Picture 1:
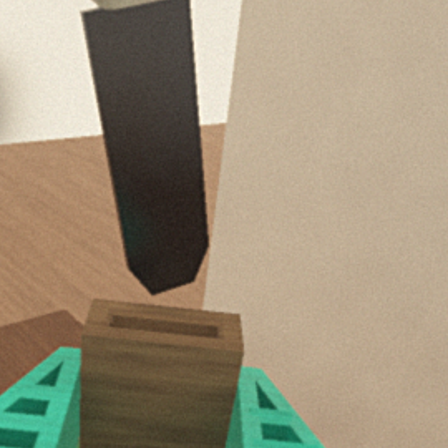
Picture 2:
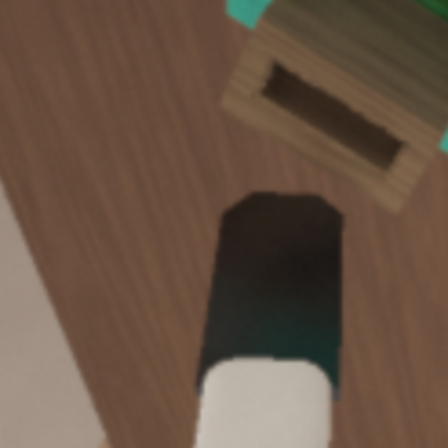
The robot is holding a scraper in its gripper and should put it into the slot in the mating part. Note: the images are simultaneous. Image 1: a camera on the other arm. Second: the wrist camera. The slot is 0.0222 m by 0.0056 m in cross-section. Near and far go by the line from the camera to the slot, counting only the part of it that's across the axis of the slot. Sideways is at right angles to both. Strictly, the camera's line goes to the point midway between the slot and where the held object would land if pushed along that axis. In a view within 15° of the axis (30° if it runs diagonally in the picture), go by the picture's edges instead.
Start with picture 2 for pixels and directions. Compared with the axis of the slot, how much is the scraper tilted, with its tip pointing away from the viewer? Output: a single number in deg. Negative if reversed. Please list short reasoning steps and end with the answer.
Tip at [284, 195]
50 mm back along its center line: [269, 370]
If it were straight, that would be at [182, 369]
The difference has a component of 38.5 px toward the viewer
At about 6.11 px/mm, that's 38.5 / 6.11 = 6.3 mm
Its back end leans asin(6.3 / 50) = 7° that way, so its tip points away from the viewer
Answer: 7
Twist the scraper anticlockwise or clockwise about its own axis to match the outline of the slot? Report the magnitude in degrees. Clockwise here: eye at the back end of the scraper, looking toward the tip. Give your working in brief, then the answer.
Across its tip, its midline runs from [251, 195] to [317, 195]
Matched to the slot, that would run from [254, 180] to [313, 209]
So it's rolled about 26° anticlockwise
Answer: clockwise, 26°
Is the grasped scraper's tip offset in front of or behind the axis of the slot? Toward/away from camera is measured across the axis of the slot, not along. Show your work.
Picture 2: tip at [284, 195], slot at [330, 120]
Picture 1: tip at [172, 288], slot at [164, 323]
Let g be the gap along the axis, d the offset away from picture 2's camera, and s the offset to the right in picture 2
s ≈ -0.3 mm
In picture 2 it looks 12.8 mm out along the axis: 0.46 g + 0.89 d = 12.8
In picture 1 it looks 8.0 mm out along the axis: 0.87 g + 0.5 d + 0.02 s = 8.0
Solving: g = 1.3 mm, d = 13.7 mm
Answer: behind
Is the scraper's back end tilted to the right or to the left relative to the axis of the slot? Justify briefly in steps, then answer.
Tip at [284, 195]
50 mm back along its center line: [269, 370]
If it were straight, that would be at [182, 369]
The difference has a component of 75.5 px to the right
At about 7.72 px/mm, that's 75.5 / 7.72 = 9.8 mm
Its back end leans asin(9.8 / 50) = 11° that way, so its tip points to the left
Answer: right
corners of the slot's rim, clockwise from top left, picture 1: [112, 311], [218, 322], [219, 336], [108, 324]
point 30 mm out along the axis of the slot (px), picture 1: [180, 175]
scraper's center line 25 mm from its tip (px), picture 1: [158, 179]
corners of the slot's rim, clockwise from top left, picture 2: [273, 63], [403, 144], [385, 175], [258, 96]
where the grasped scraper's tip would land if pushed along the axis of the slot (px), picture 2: [286, 191]
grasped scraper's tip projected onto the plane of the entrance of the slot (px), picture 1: [172, 293]
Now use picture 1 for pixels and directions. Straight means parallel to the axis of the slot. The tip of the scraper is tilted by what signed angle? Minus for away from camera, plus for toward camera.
-7°
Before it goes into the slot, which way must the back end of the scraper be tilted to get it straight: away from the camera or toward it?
The back end must be tilted 7° away from the camera.
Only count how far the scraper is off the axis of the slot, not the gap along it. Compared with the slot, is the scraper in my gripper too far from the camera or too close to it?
It's too far from the camera.
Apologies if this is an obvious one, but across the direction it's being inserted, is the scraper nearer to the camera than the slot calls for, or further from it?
further
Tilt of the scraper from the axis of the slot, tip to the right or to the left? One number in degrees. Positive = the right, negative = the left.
12
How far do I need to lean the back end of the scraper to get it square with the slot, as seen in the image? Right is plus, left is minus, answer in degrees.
12°
